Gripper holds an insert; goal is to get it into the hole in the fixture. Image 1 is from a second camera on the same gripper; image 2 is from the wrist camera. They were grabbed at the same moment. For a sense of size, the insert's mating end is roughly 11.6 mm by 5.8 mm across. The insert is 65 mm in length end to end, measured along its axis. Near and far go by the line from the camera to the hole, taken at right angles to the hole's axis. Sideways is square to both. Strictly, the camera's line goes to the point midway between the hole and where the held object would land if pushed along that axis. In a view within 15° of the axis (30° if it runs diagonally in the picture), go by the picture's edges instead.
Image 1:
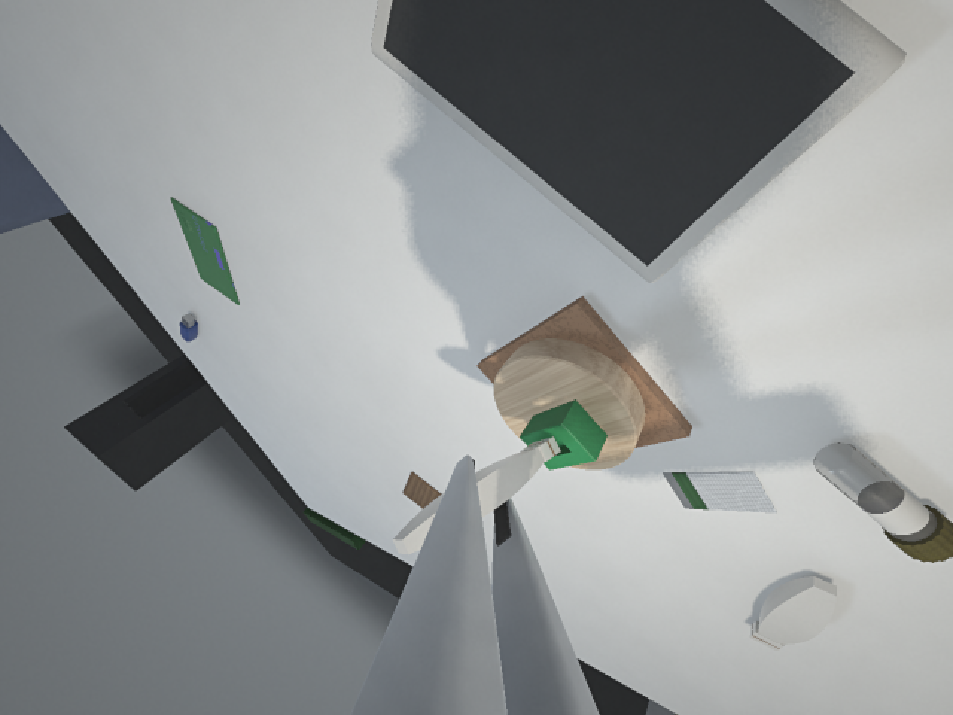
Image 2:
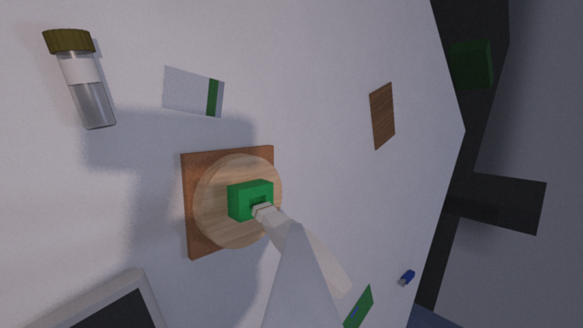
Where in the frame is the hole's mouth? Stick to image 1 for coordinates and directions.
(555, 449)
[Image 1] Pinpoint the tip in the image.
(547, 446)
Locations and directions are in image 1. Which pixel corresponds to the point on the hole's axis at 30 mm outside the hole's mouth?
(519, 514)
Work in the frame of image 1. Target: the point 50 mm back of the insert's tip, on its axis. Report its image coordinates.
(443, 517)
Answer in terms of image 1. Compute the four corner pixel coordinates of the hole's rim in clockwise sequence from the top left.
(539, 446), (560, 440), (571, 452), (549, 457)
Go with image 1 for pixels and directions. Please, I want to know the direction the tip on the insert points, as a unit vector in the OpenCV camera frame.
[0.73, -0.30, 0.61]
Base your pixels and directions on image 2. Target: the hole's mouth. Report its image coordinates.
(257, 202)
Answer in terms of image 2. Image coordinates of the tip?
(259, 207)
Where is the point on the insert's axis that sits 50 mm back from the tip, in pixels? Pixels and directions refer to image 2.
(321, 268)
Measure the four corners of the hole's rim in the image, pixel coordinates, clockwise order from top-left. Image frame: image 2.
(249, 199), (265, 194), (265, 204), (249, 209)
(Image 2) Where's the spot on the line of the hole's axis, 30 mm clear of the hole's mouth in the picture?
(293, 216)
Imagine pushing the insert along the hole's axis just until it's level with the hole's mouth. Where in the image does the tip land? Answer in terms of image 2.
(258, 206)
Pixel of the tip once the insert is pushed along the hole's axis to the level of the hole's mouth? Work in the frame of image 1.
(549, 443)
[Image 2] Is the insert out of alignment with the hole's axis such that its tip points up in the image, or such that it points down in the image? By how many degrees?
Up, 17 degrees
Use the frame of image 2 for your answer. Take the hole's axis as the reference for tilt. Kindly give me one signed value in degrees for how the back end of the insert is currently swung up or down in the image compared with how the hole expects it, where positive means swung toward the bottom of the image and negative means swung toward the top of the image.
+17°
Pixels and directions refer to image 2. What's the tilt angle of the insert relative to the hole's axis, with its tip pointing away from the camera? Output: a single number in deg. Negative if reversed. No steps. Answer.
-12
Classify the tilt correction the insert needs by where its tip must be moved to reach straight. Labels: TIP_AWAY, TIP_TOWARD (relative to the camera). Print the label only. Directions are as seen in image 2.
TIP_AWAY
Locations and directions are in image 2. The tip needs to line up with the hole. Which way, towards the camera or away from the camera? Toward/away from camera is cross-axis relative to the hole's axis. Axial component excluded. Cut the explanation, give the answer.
Towards
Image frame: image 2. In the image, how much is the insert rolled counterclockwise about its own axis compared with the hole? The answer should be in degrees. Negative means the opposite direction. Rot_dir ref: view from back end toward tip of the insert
0
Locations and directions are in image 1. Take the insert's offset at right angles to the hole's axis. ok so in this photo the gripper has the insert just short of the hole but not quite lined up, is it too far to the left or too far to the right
too far to the left
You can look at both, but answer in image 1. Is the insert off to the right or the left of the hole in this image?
The left
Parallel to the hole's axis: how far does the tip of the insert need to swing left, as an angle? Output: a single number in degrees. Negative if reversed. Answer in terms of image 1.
+19
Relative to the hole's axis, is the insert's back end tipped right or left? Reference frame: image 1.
Left
